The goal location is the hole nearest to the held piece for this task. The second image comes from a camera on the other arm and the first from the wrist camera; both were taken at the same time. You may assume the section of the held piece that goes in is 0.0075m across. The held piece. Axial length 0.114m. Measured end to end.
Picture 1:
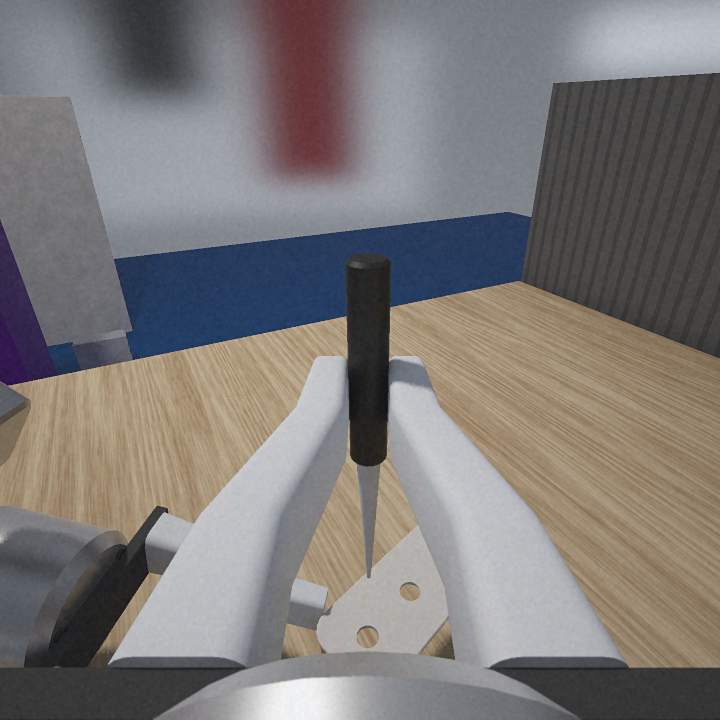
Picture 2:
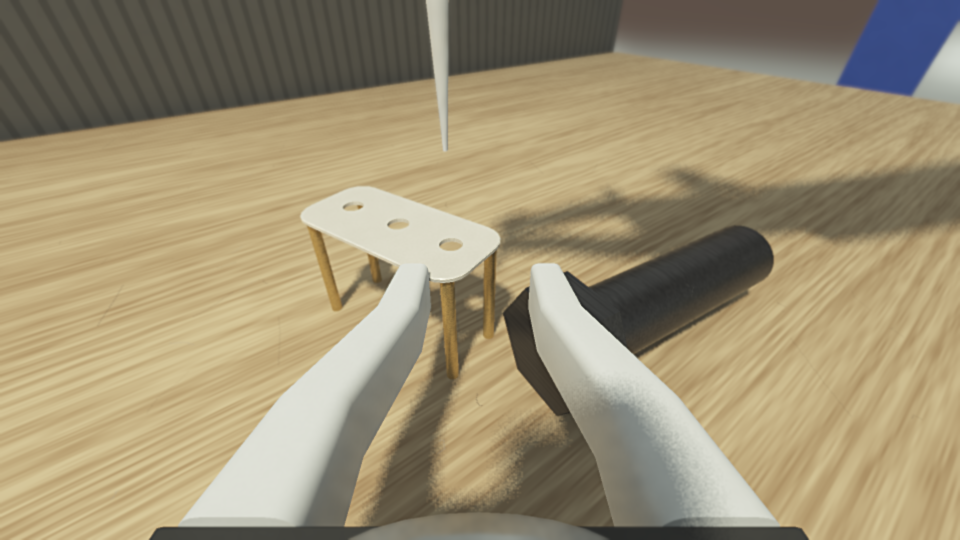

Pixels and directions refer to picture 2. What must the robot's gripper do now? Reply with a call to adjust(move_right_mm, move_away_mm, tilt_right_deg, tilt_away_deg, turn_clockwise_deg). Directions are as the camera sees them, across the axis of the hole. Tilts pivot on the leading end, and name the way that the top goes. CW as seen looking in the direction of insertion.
adjust(0.3, -0.4, 0, 0, 0)
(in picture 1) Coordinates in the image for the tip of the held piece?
(368, 576)
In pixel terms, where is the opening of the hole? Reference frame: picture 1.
(367, 636)
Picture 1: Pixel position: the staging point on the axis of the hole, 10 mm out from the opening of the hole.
(367, 620)
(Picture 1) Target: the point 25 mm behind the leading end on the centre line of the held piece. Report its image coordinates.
(368, 526)
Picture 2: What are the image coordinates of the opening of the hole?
(450, 244)
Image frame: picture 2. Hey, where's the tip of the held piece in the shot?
(445, 150)
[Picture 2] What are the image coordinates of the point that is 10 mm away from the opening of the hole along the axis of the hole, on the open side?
(449, 220)
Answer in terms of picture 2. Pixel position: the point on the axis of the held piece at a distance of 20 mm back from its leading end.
(441, 81)
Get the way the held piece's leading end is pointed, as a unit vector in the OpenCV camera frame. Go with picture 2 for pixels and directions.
[0.00, 0.80, 0.60]
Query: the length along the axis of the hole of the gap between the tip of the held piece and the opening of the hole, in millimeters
35.2
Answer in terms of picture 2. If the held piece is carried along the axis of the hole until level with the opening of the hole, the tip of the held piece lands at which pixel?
(450, 243)
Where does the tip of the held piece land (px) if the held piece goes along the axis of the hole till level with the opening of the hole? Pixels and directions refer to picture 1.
(368, 635)
